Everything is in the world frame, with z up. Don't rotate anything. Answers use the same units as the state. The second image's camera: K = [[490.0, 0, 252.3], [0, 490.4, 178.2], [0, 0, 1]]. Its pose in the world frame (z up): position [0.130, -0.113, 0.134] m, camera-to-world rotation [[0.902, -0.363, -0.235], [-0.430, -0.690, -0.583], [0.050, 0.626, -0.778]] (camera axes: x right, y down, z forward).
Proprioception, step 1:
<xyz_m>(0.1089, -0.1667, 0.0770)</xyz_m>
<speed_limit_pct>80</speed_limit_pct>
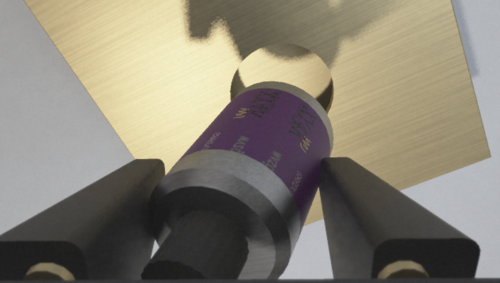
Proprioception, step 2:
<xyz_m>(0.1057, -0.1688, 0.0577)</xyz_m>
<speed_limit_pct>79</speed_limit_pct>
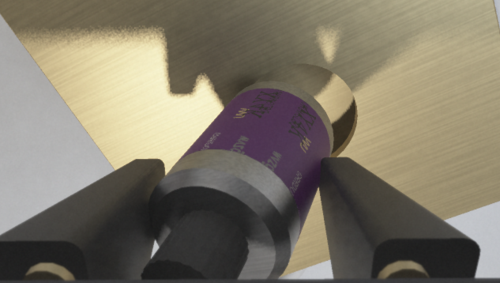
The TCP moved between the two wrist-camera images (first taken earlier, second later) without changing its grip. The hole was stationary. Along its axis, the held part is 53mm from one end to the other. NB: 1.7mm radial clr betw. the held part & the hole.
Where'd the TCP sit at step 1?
(0.1089, -0.1667, 0.0770)

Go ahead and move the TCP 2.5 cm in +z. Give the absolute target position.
(0.1057, -0.1688, 0.0827)
